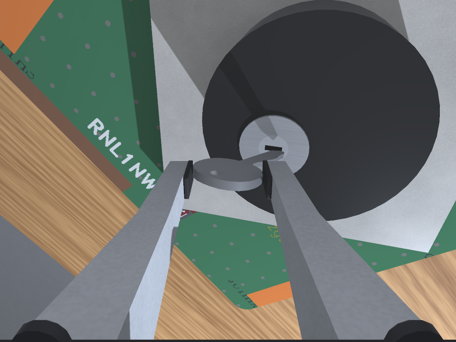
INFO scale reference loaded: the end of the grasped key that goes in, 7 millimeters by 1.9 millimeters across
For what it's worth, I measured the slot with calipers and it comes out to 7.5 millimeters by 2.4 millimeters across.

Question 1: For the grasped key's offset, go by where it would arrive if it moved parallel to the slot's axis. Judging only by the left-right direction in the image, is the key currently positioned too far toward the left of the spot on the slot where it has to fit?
No
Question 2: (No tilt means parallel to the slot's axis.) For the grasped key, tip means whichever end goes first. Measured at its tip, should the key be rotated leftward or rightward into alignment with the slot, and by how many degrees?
Leftward, 23.4°
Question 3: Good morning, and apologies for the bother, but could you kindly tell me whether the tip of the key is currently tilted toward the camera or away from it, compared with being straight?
Away
